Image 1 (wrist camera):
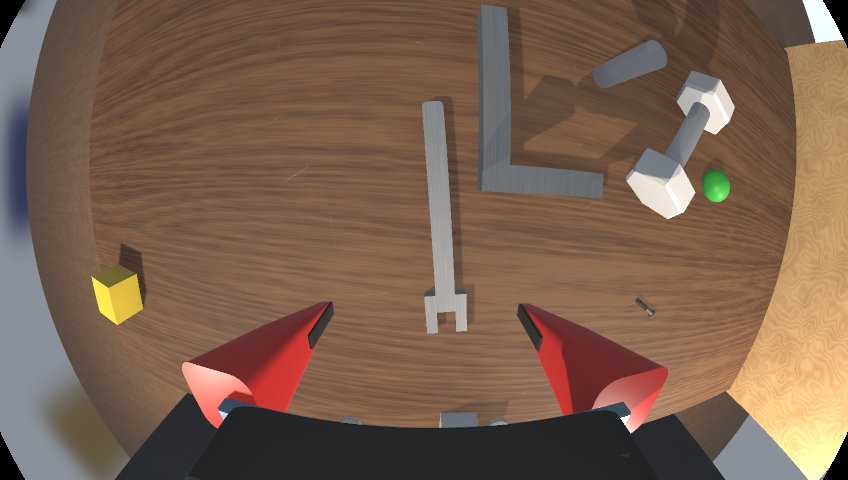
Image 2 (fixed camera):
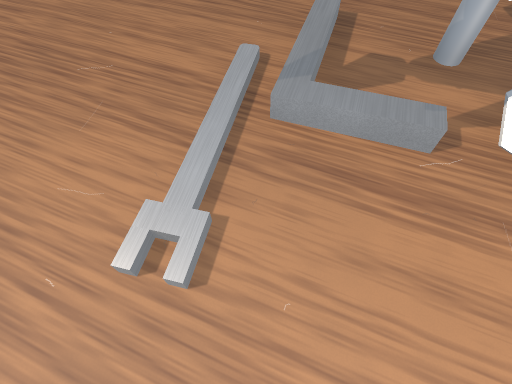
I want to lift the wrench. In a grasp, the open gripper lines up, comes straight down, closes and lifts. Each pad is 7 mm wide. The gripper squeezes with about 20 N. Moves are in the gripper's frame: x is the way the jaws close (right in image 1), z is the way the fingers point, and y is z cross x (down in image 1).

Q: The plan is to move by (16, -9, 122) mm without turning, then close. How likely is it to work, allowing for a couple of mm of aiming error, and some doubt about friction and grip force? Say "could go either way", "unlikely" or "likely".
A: likely

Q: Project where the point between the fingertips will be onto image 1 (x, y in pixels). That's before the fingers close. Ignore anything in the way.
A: (444, 234)
